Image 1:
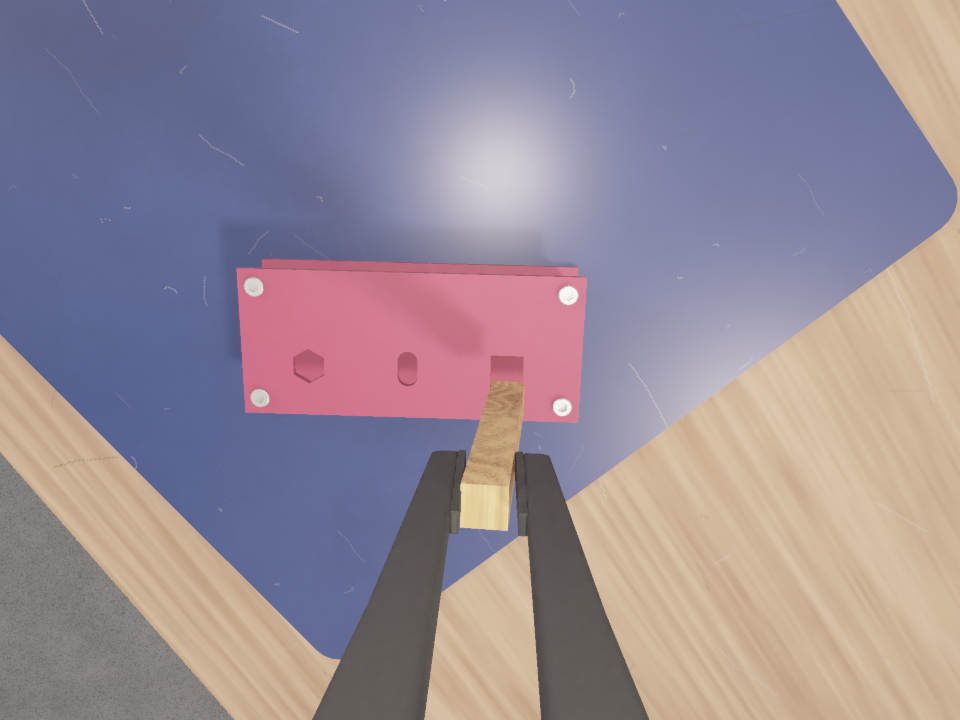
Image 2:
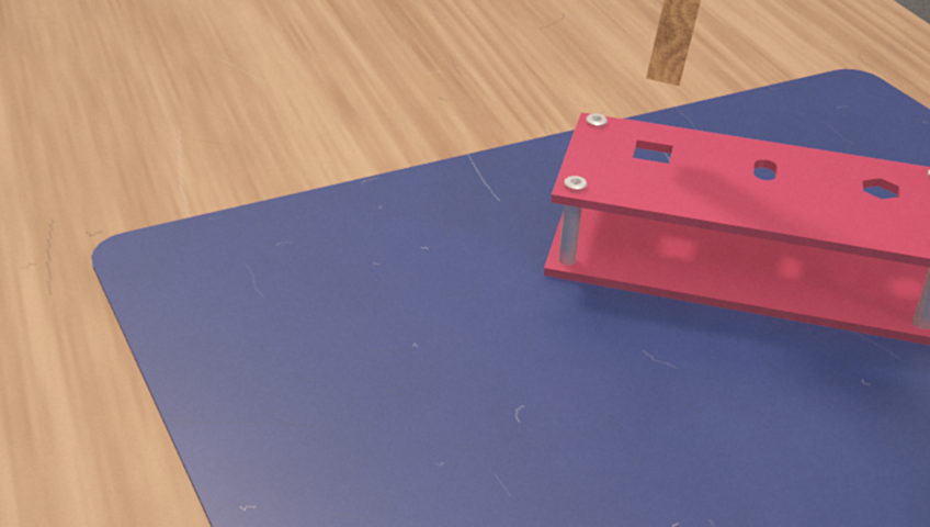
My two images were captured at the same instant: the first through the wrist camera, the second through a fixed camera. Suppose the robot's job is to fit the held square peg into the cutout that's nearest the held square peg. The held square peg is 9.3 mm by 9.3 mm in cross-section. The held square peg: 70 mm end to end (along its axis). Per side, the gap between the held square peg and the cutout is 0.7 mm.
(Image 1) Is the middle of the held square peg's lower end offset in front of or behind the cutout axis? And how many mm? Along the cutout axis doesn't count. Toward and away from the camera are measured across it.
0.8 mm behind

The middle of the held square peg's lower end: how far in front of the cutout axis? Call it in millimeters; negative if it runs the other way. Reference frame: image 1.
-0.8

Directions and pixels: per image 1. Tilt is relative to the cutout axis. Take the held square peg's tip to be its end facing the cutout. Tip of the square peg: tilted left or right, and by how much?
Right by 4°

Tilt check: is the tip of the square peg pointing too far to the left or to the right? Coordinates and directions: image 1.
right
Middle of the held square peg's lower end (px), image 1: [507, 397]
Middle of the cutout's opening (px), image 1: [506, 372]
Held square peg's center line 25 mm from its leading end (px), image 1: [501, 426]
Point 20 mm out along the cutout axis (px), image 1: [507, 390]
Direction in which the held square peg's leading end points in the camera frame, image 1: [0.10, -0.25, 0.96]
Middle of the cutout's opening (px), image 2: [652, 151]
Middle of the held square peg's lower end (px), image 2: [664, 74]
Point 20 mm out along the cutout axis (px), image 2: [662, 89]
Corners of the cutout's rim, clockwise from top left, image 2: [636, 139], [673, 145], [669, 164], [631, 157]
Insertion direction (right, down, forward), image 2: [-0.04, 0.81, 0.59]
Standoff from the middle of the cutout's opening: 24.2 mm
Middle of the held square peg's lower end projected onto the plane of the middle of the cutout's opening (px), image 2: [653, 150]
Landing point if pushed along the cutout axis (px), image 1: [506, 374]
